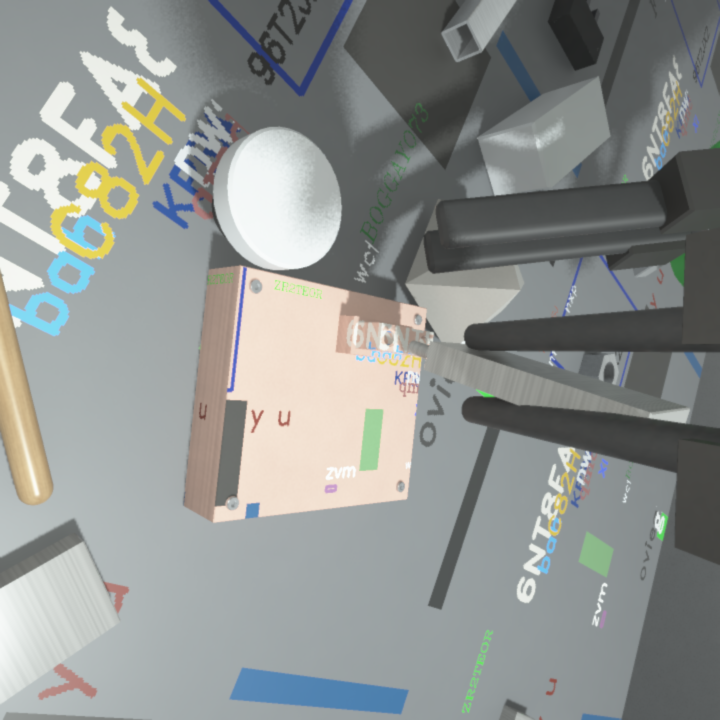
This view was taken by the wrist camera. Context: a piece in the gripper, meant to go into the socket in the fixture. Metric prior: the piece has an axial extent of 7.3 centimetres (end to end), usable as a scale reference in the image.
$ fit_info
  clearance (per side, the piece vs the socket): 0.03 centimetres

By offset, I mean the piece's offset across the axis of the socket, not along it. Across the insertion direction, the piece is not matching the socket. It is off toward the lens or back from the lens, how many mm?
Toward the lens, 3 mm.
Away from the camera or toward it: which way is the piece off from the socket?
toward
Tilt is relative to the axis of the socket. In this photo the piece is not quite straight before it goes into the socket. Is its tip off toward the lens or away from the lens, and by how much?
Toward the lens, 2.0°
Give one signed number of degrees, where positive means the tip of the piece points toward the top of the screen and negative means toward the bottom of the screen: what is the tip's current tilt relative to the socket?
12.2
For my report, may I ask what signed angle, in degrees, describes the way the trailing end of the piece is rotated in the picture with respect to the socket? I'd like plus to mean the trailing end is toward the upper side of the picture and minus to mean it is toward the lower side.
-12.2°
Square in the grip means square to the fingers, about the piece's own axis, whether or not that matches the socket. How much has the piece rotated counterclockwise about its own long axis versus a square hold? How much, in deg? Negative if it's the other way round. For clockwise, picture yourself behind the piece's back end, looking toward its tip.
-0.3
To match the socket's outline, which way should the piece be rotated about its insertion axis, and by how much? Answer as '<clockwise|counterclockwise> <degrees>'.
clockwise 3.5
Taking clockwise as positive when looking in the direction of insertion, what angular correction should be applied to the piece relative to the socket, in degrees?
3.5°
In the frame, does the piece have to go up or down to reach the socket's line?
It has to go up in the frame.
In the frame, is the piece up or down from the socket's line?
It's down from the line in the frame.
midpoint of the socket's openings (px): (407, 340)
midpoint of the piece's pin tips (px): (428, 347)
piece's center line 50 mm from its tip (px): (573, 396)
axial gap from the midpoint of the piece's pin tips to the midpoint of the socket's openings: 12 mm
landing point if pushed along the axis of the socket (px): (402, 346)
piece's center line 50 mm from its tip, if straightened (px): (576, 356)
